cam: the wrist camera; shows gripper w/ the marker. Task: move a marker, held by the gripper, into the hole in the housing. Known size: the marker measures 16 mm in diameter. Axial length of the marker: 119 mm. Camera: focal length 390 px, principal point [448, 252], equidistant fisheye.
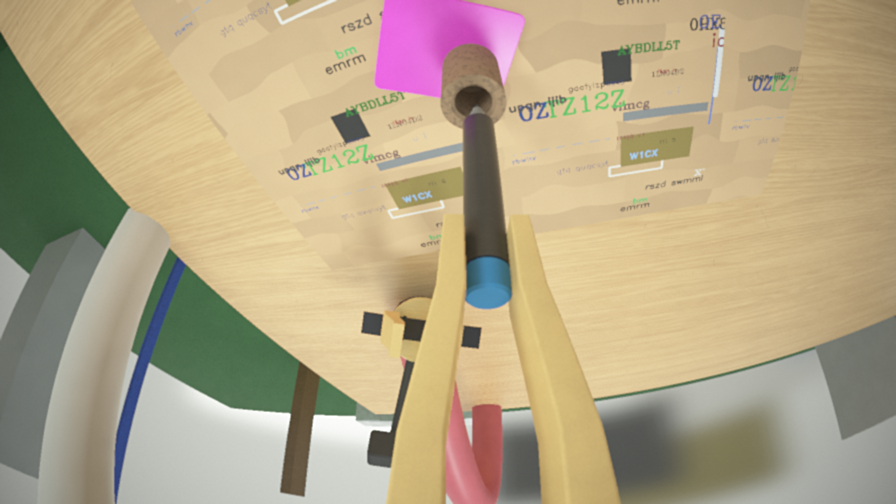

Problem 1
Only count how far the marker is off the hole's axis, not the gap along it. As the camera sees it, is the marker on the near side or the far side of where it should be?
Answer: the far side

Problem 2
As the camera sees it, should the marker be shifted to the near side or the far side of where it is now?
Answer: the near side

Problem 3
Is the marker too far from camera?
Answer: Yes

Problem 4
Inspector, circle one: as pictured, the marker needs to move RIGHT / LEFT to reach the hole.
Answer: Left
